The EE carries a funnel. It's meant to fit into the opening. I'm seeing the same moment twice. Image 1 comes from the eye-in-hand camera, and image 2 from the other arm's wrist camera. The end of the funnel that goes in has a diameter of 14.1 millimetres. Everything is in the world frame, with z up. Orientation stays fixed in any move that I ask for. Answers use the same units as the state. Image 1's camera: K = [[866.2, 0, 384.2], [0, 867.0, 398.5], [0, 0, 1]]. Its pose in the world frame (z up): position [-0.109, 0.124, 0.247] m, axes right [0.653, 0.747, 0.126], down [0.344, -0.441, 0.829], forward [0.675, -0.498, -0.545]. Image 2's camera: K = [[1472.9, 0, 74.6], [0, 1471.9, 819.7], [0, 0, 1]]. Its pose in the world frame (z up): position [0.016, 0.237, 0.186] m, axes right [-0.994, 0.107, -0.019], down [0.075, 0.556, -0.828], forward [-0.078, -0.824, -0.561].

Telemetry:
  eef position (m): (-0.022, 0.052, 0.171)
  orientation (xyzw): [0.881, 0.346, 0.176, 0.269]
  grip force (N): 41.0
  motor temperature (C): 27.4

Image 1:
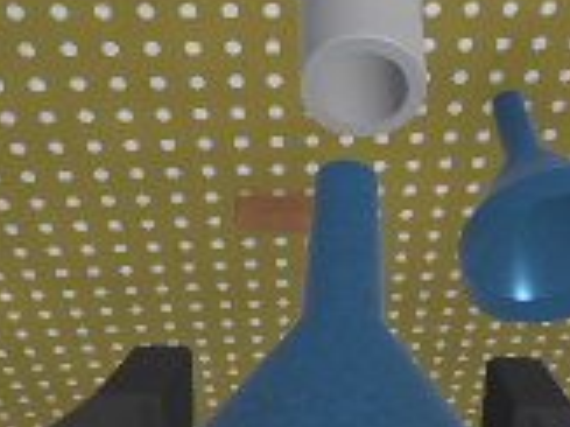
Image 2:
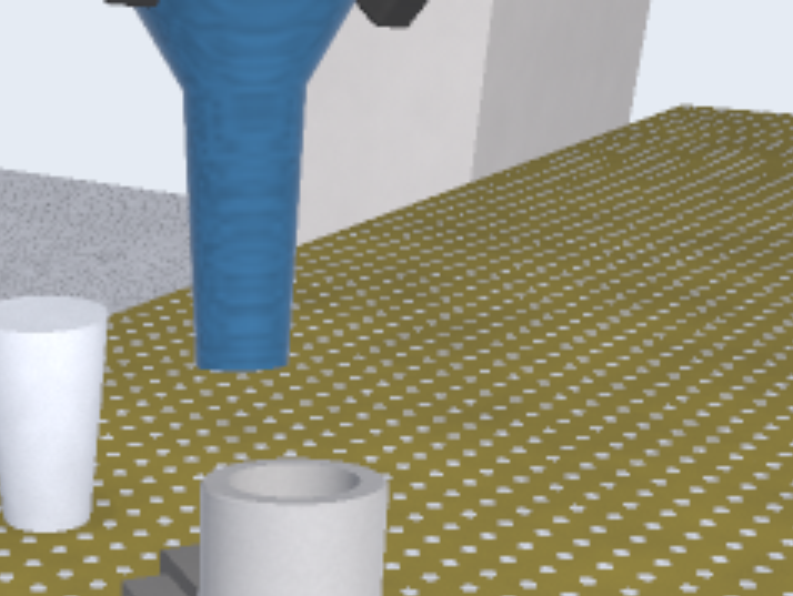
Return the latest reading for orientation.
[0.881, 0.346, 0.176, 0.269]
